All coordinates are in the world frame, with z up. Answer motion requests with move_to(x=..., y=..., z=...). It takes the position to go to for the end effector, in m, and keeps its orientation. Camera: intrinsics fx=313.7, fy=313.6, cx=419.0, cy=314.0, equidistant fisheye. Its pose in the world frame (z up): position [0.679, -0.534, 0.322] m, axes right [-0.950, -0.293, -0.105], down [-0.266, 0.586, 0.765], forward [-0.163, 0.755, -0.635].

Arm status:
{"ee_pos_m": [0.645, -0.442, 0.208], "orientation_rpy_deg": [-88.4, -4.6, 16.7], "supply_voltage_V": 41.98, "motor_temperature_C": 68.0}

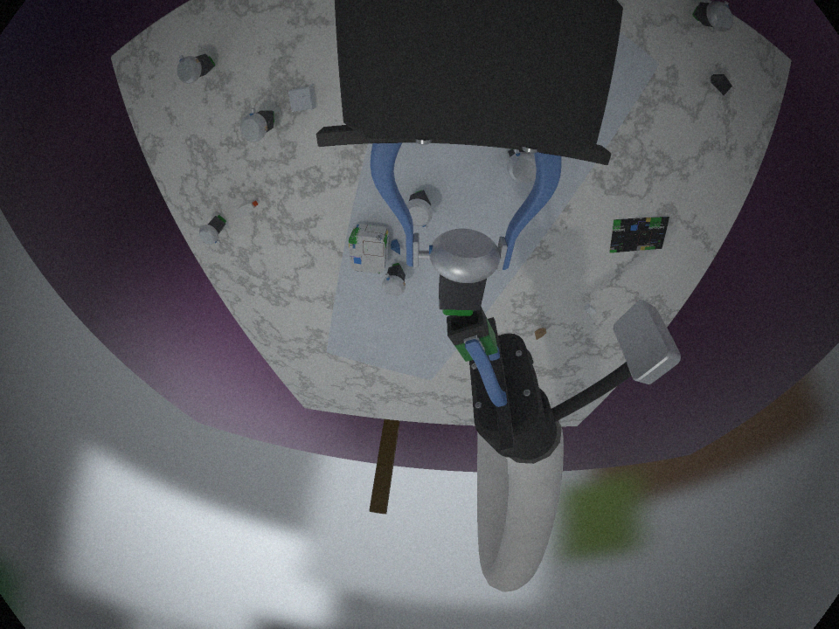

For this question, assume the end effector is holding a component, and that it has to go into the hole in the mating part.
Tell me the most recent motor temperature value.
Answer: 68.0 C
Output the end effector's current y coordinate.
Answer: -0.442 m
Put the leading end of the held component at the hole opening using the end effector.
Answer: move_to(x=0.638, y=-0.435, z=0.208)
